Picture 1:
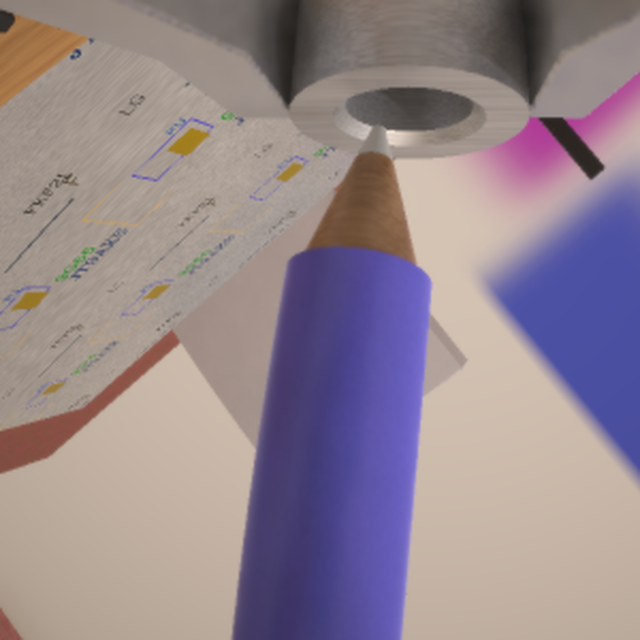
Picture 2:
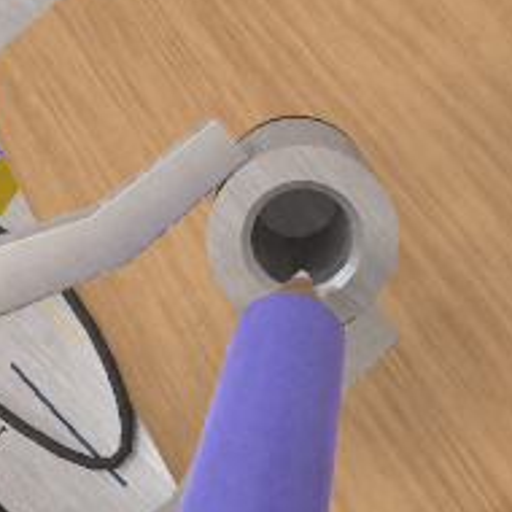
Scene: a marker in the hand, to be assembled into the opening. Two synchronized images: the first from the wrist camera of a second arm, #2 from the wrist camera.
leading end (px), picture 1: (378, 128)
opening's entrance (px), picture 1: (409, 119)
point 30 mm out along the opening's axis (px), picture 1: (408, 319)
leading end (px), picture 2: (302, 274)
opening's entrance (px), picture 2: (302, 241)
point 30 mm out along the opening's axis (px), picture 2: (309, 288)
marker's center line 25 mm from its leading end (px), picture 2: (288, 347)
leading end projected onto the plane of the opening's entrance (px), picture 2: (302, 270)
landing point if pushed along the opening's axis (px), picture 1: (379, 110)
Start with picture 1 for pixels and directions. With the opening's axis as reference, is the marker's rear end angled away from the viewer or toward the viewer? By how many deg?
toward, 13°
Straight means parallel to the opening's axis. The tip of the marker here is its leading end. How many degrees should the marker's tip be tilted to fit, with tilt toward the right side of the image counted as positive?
-5°
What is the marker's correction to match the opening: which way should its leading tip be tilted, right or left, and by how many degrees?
Left, 5 degrees
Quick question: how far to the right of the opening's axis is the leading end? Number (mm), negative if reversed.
-4.5
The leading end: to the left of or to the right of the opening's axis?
left
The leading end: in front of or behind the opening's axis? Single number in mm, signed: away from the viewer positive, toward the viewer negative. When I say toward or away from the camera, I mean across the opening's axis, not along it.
-3.5
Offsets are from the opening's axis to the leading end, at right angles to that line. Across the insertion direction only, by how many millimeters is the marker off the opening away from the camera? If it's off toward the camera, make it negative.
-3.5 mm
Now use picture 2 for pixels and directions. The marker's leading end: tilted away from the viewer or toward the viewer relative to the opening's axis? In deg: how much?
toward, 11°
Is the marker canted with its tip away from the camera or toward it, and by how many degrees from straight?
Tip toward the camera, 11°
